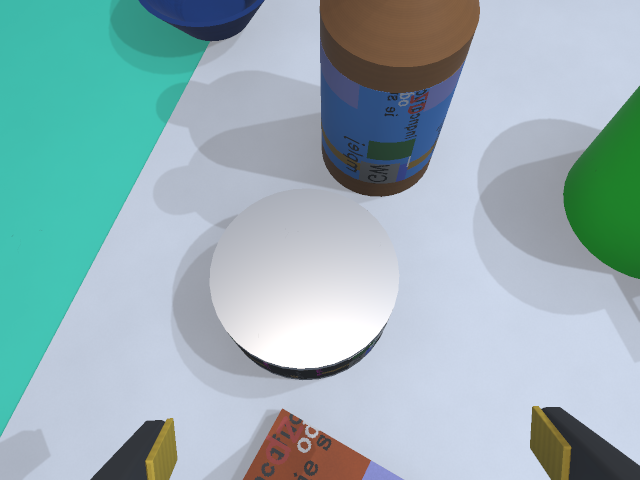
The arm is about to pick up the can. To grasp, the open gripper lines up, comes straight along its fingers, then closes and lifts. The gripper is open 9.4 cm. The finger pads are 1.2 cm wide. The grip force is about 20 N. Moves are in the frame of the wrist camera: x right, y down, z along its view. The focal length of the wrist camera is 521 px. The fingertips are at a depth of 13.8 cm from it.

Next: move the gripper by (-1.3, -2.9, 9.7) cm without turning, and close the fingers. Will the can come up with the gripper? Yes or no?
Yes
